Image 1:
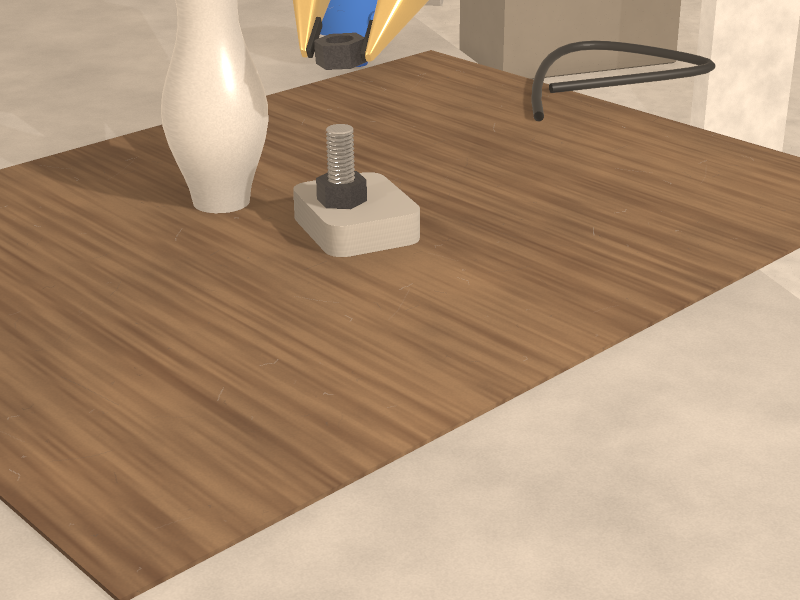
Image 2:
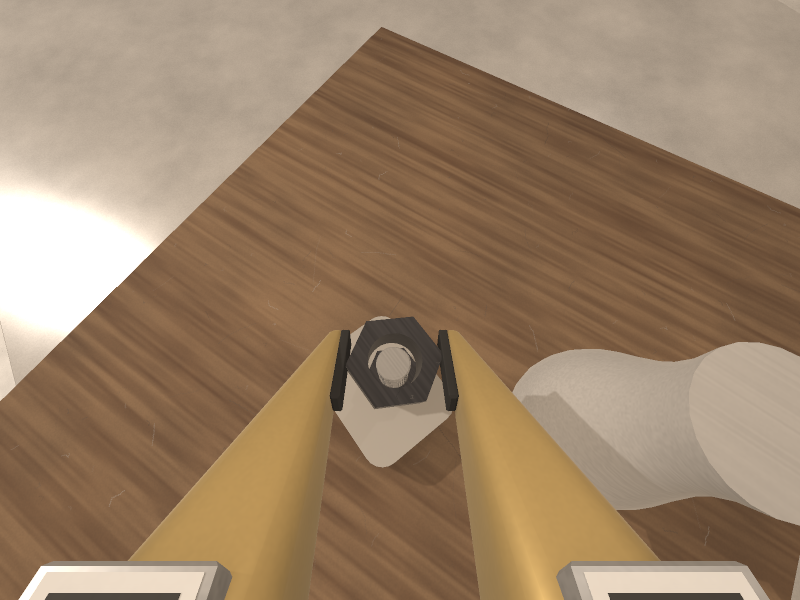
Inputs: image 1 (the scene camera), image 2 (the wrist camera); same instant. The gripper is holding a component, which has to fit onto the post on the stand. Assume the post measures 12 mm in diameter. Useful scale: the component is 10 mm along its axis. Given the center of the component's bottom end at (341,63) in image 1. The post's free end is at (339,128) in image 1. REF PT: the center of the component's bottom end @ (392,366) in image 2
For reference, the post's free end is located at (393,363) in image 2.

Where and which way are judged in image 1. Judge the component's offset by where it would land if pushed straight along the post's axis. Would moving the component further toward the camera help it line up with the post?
Yes
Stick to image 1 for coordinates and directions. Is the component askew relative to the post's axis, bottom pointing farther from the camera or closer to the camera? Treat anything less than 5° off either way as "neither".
neither
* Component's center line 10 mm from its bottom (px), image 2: (395,360)
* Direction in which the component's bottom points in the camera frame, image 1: [0.08, 0.90, 0.43]
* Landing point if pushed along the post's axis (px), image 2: (392,379)
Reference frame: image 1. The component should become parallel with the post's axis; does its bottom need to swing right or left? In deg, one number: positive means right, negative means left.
-4
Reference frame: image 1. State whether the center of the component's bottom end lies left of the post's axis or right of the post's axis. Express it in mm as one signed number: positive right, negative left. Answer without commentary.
1.7
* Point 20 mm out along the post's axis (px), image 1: (338,82)
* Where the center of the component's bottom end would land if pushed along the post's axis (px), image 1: (343,124)
